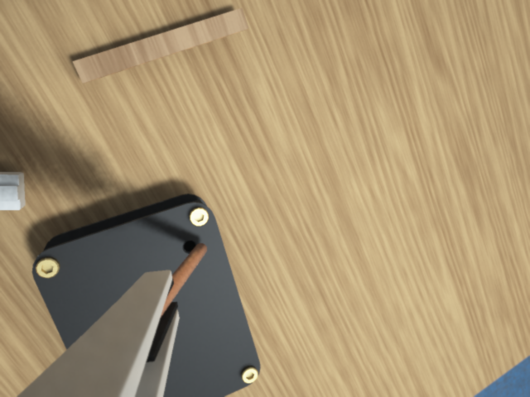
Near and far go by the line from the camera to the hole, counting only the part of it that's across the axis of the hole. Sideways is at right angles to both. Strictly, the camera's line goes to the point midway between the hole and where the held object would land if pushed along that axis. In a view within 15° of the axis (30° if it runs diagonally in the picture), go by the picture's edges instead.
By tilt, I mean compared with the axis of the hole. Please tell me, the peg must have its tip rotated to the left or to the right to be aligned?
To the left.
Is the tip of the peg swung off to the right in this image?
Yes.
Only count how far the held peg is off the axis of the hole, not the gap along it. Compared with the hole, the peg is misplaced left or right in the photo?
Right
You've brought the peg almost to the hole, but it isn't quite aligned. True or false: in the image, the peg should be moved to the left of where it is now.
True
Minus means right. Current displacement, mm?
-3.3 mm
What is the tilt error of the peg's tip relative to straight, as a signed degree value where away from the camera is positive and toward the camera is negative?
+10°
